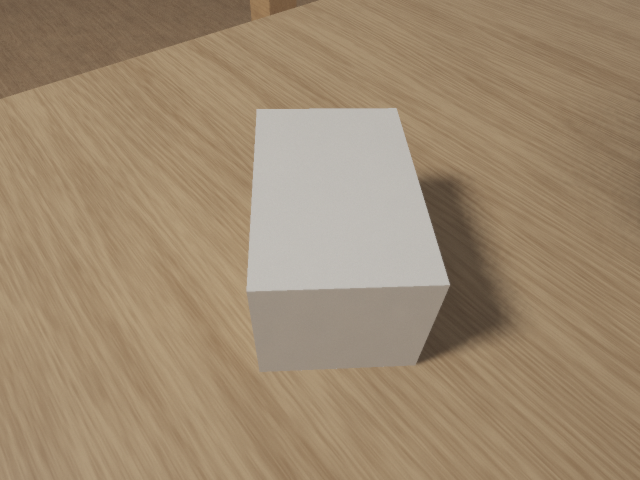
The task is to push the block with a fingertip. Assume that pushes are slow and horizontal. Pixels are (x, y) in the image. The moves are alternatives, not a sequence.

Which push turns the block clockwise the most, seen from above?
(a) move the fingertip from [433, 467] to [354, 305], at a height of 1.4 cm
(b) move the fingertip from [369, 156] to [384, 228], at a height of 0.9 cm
(b)

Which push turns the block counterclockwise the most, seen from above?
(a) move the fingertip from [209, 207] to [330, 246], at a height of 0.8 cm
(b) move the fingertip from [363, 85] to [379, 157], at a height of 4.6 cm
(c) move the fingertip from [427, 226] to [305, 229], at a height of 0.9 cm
(c)
